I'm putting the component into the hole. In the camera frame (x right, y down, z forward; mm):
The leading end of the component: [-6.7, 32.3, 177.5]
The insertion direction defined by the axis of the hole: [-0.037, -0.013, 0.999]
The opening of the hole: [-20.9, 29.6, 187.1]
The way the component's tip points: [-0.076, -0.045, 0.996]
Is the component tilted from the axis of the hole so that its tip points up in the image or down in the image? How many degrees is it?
up, 2°
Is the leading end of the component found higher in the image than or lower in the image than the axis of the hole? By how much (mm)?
lower, 3 mm
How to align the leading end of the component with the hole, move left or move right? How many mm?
left, 14 mm
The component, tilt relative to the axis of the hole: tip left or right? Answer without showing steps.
left
